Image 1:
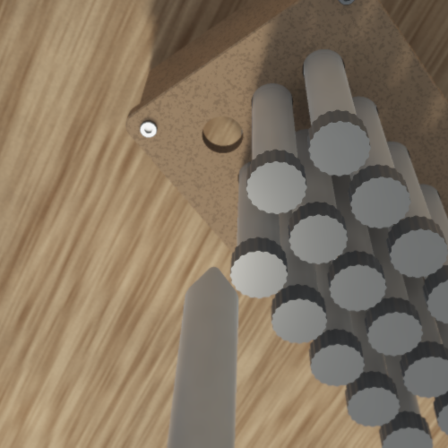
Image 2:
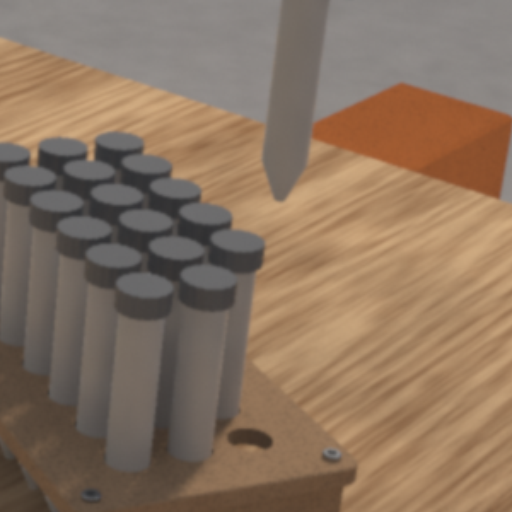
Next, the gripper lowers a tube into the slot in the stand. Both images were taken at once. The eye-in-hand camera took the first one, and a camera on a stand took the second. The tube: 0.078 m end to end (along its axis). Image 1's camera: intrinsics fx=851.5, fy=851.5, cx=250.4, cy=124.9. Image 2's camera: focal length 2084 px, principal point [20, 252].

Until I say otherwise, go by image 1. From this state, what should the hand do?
It's lined up and straight, so push it straight in.
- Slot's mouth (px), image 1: [222, 135]
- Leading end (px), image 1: [213, 272]
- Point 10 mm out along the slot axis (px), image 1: [221, 152]
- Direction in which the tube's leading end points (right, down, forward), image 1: [0.00, -0.43, 0.90]
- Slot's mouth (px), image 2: [249, 439]
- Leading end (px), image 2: [279, 199]
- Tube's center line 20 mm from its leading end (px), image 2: [290, 113]
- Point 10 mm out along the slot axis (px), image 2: [254, 401]
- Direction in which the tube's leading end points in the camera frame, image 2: [-0.07, 0.91, 0.42]
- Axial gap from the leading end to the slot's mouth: 60 mm
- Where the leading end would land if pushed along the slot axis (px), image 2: [249, 439]
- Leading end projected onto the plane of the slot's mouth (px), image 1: [223, 135]
